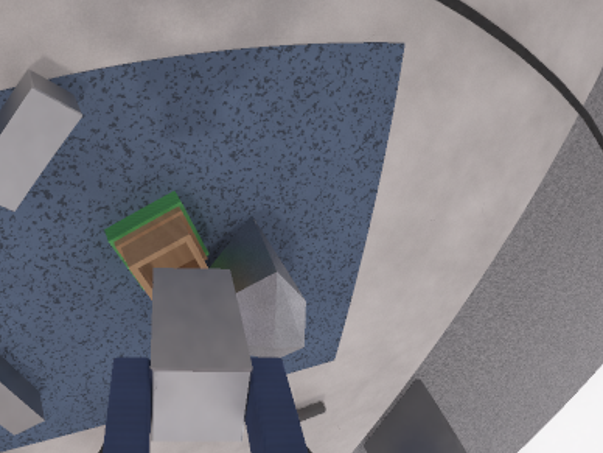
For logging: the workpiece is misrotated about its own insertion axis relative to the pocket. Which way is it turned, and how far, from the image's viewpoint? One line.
clockwise 27.1 degrees
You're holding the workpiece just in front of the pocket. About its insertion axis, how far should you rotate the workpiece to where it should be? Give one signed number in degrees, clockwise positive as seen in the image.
-27.1°
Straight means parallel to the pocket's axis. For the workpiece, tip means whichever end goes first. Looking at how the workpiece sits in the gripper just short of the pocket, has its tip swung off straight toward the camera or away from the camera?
Its tip has swung 18.4° away from the camera.
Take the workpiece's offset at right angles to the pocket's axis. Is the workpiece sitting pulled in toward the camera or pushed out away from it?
Pulled in toward the camera, 54 mm.
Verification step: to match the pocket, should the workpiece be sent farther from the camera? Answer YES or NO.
YES
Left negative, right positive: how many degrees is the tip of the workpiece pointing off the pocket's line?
10.0°
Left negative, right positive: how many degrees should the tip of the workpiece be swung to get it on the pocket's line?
-10.0°
